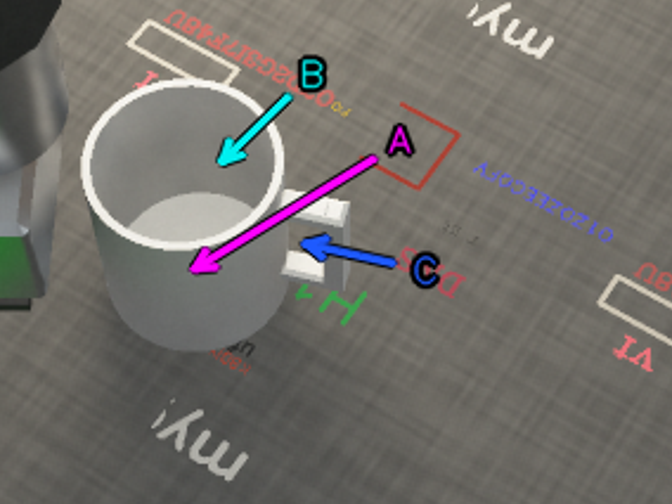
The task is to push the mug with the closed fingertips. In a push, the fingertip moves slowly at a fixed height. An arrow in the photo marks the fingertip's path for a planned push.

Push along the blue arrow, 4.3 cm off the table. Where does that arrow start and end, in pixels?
From [392, 263] to [306, 244]

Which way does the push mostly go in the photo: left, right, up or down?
left

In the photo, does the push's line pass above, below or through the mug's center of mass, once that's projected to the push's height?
Through it

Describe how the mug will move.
It slides along with almost no turn.
